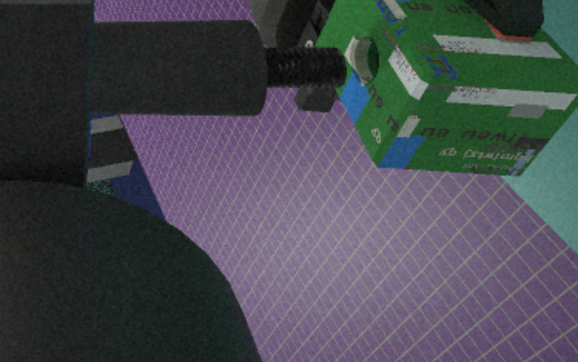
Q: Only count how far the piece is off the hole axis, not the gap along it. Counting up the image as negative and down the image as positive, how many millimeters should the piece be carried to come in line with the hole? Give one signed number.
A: -2.5 mm

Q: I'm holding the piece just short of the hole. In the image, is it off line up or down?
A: down

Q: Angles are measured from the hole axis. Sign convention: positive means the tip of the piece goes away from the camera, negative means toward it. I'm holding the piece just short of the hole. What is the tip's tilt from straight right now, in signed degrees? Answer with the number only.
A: -2

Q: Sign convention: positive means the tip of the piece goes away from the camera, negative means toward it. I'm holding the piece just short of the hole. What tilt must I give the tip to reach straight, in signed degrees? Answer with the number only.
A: 2

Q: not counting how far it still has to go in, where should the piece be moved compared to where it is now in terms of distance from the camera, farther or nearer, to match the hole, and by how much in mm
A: nearer, 2.3 mm

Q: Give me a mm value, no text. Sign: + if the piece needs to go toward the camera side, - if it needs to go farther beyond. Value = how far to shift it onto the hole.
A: 2.3

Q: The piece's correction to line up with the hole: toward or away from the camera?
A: Toward

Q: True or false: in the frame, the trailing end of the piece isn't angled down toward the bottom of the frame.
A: False

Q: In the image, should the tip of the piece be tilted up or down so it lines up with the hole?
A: down
